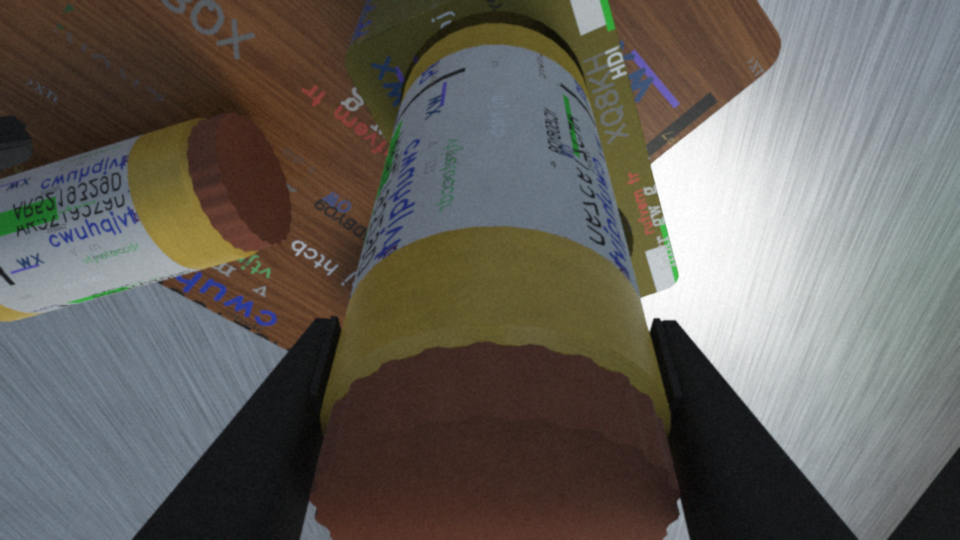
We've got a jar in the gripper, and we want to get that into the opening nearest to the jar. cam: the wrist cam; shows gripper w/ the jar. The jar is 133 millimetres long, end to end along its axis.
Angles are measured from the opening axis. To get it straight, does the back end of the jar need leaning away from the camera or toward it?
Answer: Toward the camera

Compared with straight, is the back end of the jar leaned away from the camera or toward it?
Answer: Away from the camera

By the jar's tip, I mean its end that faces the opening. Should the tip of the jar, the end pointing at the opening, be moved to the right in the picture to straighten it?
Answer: No
